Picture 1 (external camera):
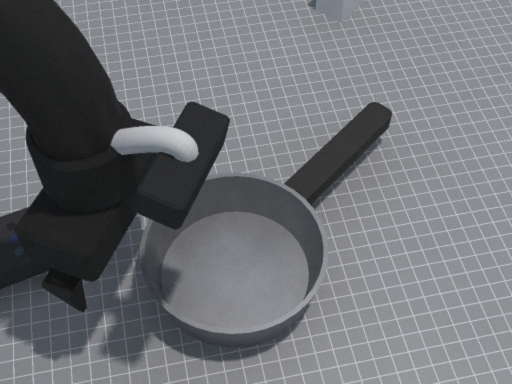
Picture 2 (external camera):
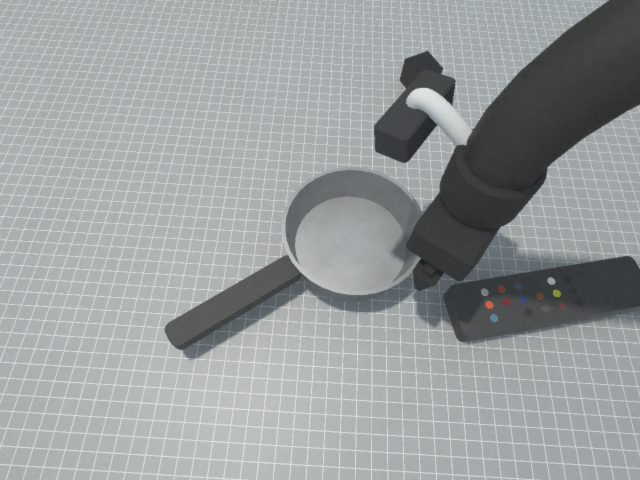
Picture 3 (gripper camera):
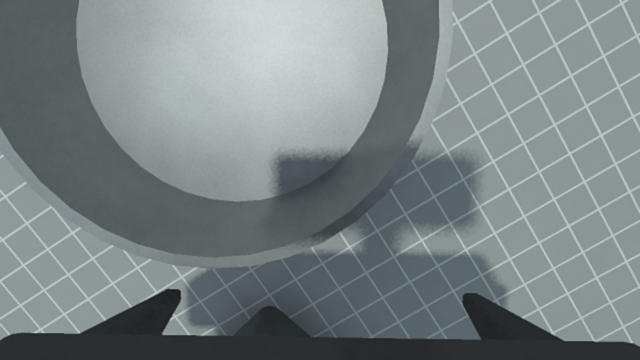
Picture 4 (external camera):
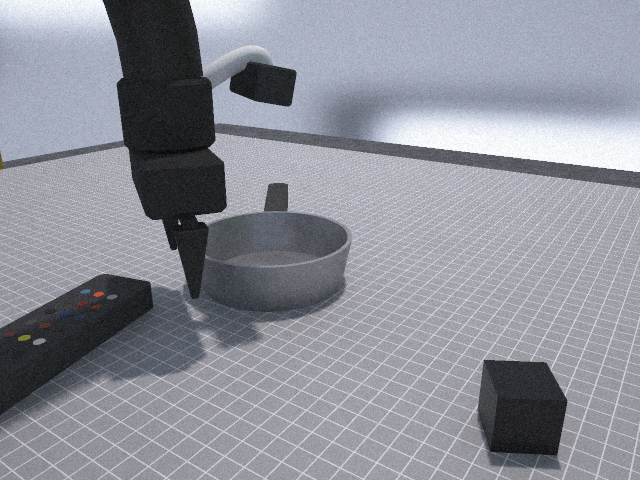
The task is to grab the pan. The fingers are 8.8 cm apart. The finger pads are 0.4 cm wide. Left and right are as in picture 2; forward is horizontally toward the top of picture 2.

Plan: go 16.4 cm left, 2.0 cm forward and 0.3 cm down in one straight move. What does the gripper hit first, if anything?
The pan
